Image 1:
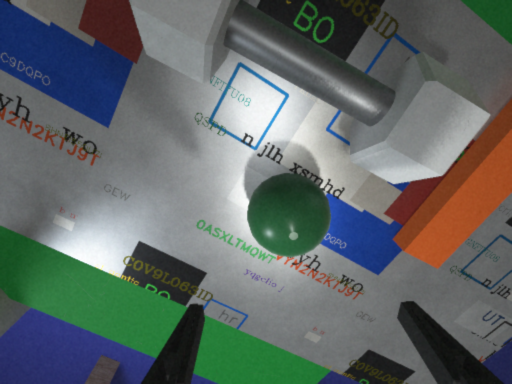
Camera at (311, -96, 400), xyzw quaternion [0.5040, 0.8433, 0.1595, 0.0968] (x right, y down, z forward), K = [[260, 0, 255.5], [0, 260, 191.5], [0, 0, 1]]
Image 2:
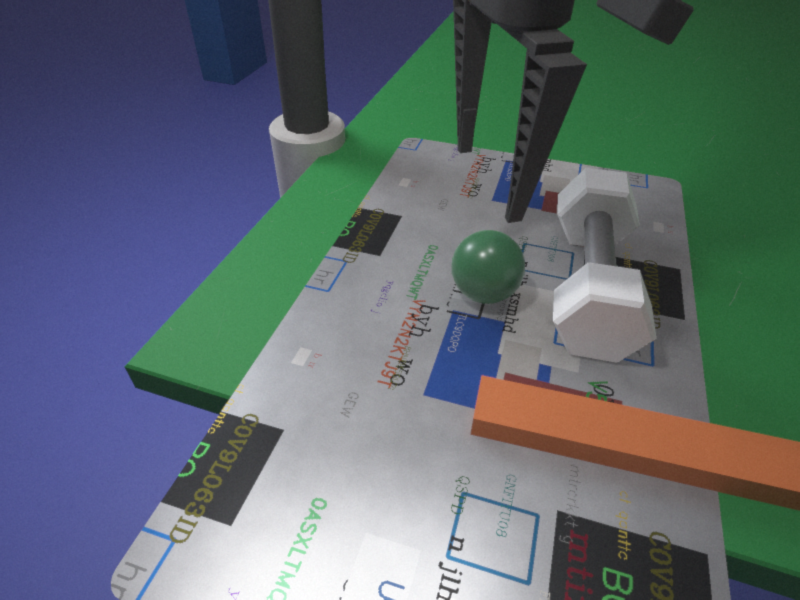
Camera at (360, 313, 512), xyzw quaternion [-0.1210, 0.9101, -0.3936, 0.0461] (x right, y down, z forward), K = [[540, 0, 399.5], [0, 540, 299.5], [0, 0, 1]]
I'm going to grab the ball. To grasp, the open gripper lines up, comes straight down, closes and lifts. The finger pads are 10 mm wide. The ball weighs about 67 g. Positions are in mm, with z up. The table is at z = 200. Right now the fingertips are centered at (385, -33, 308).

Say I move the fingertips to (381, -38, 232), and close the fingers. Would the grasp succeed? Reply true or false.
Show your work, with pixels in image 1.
Open fingertips: (219, 221) and (342, 219)
Their height above the table: 32 mm
Way in: clear.
The fingers overlap it by 27 mm from their tips.
Width at the pads: 59 mm
Once gripped, the pads press on it about 10° from head-on.
Weight: about 67 g
Center of mass: (288, 214), 4 mm horizontally from the middle of where it's gripped
The pads can hold that.
Answer: true
